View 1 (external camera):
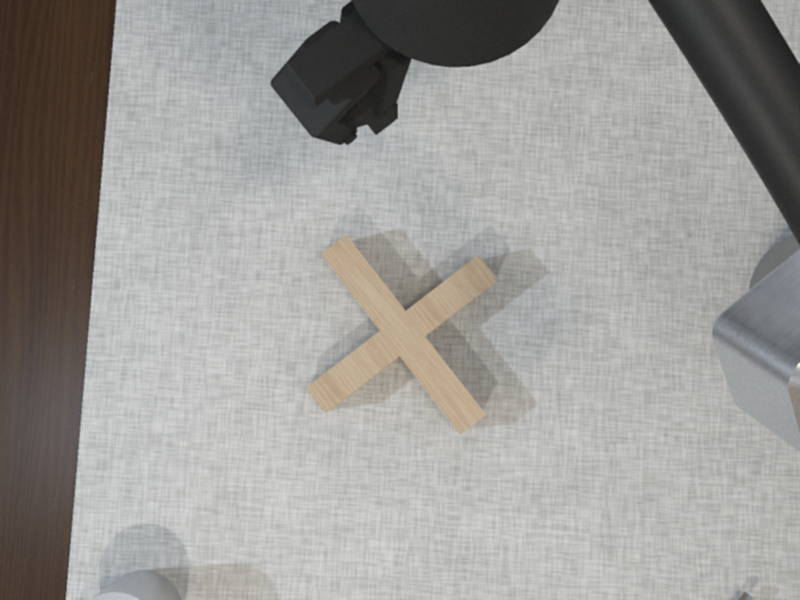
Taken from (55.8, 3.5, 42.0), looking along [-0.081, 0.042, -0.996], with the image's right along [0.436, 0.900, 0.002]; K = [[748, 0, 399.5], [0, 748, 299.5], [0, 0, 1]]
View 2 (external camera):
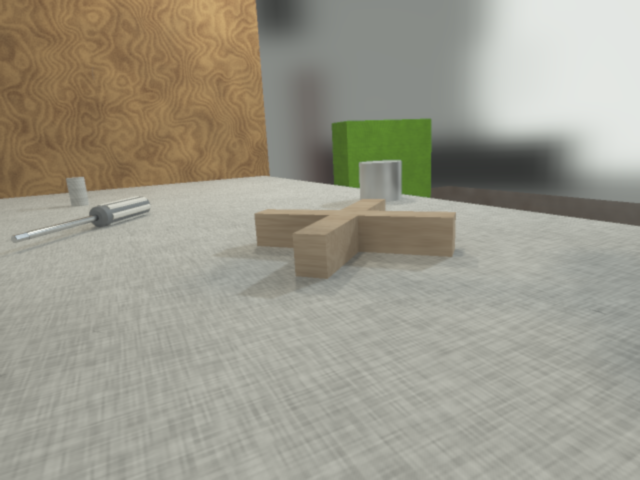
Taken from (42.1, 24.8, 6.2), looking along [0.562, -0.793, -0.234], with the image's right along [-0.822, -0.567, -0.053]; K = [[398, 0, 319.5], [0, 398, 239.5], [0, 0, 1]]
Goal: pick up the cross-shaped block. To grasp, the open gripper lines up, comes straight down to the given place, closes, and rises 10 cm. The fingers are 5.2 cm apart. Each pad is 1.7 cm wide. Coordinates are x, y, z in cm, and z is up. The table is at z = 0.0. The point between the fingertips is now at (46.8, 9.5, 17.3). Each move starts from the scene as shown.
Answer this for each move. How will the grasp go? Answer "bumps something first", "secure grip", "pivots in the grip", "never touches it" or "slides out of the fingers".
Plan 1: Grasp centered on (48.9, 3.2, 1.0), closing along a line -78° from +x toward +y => secure grip
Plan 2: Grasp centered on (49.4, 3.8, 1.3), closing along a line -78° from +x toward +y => secure grip
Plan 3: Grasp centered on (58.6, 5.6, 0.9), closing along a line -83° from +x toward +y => secure grip
